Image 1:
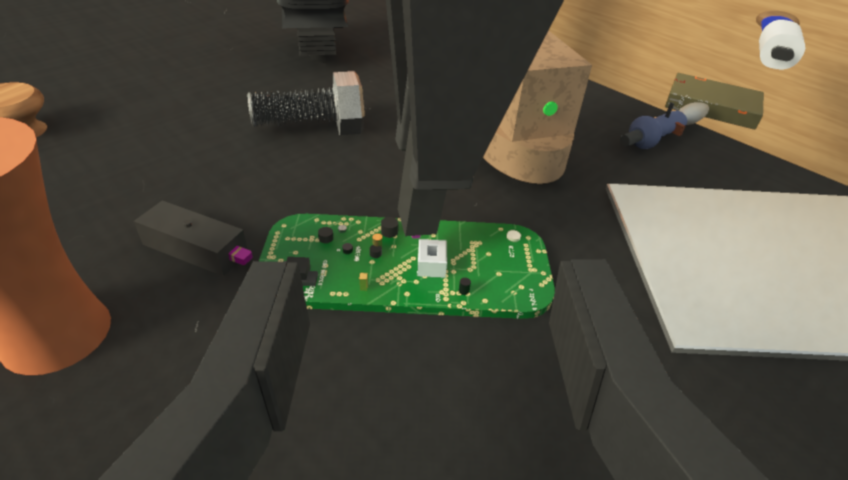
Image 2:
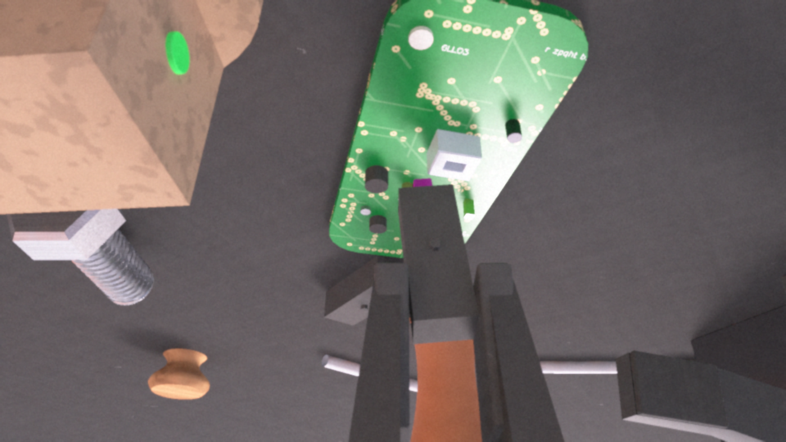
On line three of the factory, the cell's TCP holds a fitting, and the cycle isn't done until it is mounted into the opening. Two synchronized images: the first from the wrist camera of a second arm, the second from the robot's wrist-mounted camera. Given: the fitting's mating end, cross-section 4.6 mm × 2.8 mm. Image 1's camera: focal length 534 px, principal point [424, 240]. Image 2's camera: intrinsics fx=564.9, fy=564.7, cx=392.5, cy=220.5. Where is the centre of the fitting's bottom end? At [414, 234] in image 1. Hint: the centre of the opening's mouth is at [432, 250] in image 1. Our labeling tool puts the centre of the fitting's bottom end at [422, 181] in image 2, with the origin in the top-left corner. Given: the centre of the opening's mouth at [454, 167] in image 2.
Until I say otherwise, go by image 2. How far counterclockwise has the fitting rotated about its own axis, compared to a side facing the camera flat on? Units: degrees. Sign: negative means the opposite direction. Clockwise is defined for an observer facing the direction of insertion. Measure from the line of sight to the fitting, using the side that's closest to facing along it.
-7

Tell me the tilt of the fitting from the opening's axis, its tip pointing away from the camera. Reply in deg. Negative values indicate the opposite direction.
+4

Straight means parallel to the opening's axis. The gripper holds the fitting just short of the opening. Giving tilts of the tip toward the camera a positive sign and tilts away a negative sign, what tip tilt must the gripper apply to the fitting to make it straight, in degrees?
+4°

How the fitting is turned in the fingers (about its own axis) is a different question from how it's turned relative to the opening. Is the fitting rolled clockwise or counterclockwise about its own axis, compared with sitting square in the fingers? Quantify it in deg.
0 degrees

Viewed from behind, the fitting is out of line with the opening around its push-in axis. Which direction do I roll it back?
Clockwise

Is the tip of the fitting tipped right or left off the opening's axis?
left

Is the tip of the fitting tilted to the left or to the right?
The tip is tilted to the left.

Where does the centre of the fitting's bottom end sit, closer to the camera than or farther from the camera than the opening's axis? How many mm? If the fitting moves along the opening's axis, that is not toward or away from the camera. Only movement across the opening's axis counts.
3.9 mm farther

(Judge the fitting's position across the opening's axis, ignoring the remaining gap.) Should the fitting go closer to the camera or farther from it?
Closer
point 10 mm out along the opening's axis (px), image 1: [434, 227]
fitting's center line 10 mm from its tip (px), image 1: [418, 213]
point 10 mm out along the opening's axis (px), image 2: [456, 199]
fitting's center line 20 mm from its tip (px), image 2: [431, 245]
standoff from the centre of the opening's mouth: 1.1 mm
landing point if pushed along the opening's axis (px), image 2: [422, 178]
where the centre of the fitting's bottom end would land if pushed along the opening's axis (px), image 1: [414, 236]

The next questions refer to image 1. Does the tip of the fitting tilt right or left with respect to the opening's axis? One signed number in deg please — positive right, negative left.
-5

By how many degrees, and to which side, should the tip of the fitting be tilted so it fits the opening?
5° to the right
